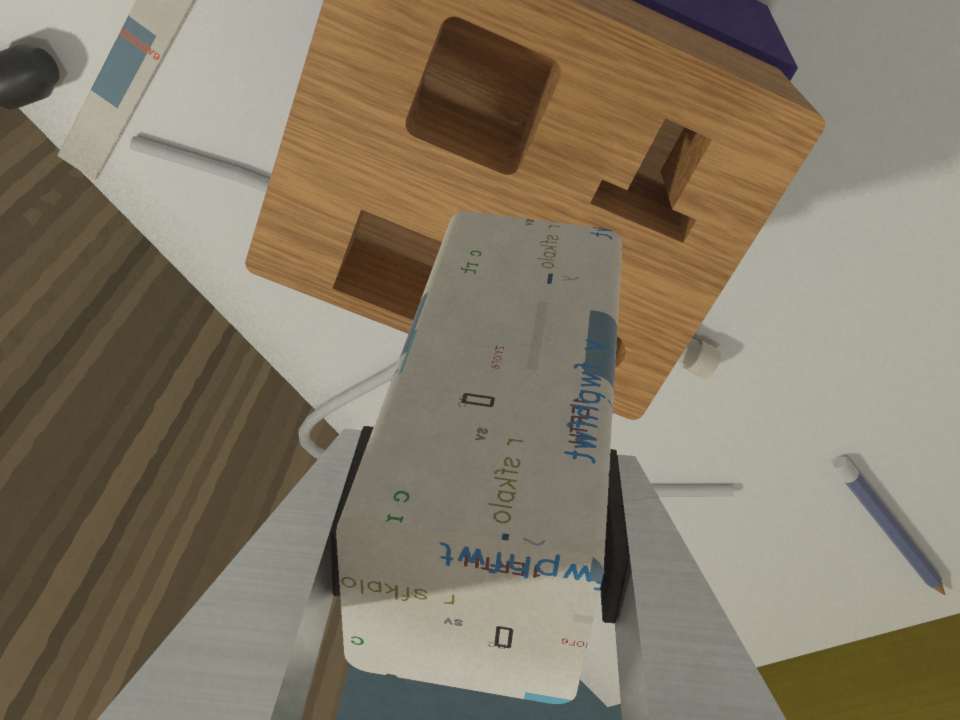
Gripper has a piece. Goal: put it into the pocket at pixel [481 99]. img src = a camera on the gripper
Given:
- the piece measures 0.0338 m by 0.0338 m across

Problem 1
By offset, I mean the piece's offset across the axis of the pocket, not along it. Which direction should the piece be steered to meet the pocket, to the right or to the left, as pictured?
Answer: It should be steered to the left.
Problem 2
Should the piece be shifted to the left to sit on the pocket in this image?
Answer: Yes
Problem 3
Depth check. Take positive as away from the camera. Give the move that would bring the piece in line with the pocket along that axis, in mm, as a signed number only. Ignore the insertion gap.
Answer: -15
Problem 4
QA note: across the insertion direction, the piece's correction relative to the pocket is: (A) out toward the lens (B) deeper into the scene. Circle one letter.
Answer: A
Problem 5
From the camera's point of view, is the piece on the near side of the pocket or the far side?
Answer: The far side.
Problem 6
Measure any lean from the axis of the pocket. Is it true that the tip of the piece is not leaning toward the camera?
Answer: No
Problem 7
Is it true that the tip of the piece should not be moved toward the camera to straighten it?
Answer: Yes
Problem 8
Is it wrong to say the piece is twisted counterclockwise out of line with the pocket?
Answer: No
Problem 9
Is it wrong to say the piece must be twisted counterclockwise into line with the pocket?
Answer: Yes
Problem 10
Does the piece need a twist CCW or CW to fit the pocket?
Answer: It needs an 18.5° twist CW.
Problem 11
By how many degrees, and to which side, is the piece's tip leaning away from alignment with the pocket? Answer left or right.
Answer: 4.5 degrees, right
